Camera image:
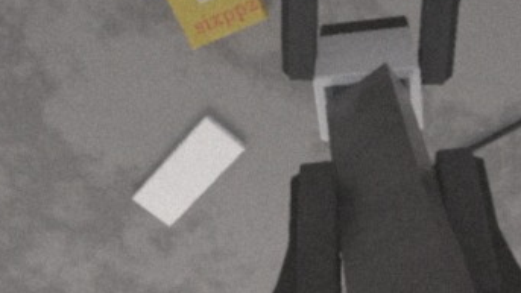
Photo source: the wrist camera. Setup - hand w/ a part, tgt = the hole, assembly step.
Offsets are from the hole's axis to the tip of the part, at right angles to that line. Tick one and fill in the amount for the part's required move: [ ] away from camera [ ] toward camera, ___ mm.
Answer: Away from camera, 2.1 mm

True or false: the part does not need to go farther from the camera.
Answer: False

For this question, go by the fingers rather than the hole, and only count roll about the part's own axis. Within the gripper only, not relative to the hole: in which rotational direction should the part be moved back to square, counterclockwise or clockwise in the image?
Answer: Clockwise

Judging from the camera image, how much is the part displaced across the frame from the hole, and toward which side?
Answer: 0.6 mm toward the left

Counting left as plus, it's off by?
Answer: 0.6 mm

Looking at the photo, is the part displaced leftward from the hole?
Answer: Yes

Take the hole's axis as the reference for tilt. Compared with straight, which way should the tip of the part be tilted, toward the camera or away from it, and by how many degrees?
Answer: Away from the camera, 4°

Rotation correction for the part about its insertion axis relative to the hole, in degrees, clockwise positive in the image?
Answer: +30

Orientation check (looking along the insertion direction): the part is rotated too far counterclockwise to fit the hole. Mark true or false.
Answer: True

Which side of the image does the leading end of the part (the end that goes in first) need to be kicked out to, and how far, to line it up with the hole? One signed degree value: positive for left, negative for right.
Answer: -4°

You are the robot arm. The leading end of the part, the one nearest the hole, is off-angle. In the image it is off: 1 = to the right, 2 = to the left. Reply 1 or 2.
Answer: 2
